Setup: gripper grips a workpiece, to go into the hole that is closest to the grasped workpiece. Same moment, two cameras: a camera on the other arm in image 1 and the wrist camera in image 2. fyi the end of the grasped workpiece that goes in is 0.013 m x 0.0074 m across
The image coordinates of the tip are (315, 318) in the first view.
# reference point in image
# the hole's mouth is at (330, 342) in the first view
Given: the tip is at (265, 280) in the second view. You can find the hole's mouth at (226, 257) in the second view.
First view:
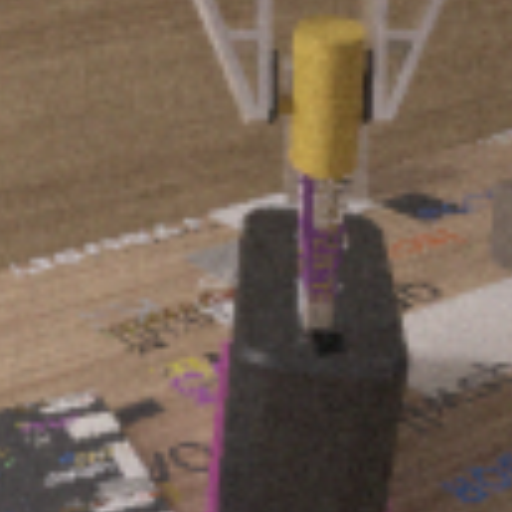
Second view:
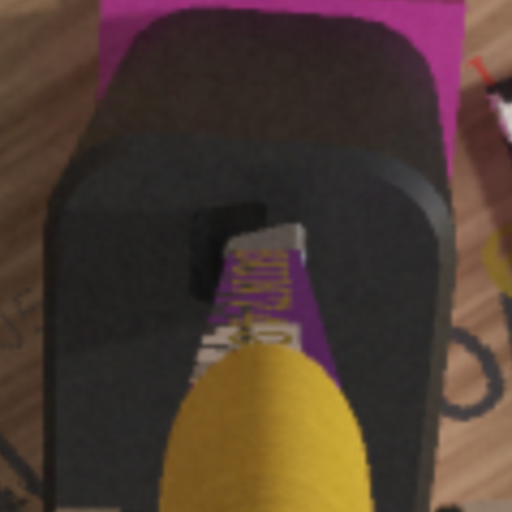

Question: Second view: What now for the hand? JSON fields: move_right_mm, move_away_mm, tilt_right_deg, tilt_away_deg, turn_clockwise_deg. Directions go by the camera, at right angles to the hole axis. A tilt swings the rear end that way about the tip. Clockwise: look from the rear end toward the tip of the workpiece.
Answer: {"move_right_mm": -4.2, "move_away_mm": 1.3, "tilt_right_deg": -4, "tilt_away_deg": 1, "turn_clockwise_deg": 3}
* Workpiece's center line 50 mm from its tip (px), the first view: (325, 116)
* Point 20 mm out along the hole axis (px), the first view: (340, 266)
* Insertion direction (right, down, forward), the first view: [-0.07, 0.93, 0.36]
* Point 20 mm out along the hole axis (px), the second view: (207, 347)
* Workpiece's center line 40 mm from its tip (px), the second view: (265, 504)
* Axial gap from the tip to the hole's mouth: 6.4 mm
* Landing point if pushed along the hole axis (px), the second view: (269, 253)
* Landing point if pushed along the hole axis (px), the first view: (312, 342)
